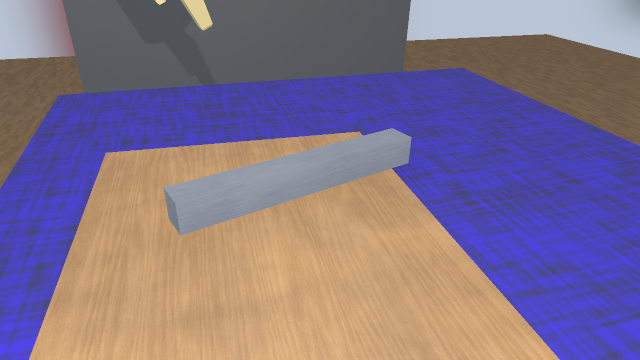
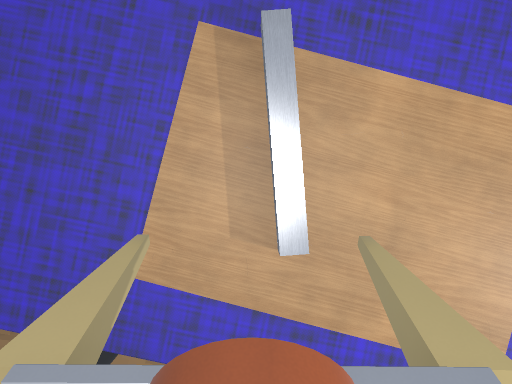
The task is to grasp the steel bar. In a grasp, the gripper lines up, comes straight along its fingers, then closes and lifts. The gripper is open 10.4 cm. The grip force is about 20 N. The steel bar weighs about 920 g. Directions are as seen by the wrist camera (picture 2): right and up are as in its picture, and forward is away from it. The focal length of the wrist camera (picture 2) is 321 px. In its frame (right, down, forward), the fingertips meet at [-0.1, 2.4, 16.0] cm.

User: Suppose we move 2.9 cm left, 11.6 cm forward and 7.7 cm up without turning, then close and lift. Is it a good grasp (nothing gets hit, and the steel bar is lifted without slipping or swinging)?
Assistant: No.

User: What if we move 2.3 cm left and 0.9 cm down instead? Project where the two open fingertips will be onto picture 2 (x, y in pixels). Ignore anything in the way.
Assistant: [103, 256] and [312, 258]

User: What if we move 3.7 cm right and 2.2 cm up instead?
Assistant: [223, 194] and [432, 196]

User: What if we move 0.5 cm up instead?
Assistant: [149, 229] and [358, 231]

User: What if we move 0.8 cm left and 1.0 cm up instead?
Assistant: [133, 218] and [342, 219]

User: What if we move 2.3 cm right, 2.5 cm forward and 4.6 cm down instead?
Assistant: [204, 312] and [384, 313]

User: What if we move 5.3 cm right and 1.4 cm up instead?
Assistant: [256, 211] and [465, 213]

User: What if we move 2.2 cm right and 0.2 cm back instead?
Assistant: [192, 239] and [403, 240]

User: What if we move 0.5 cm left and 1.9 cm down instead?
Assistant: [138, 276] and [347, 277]
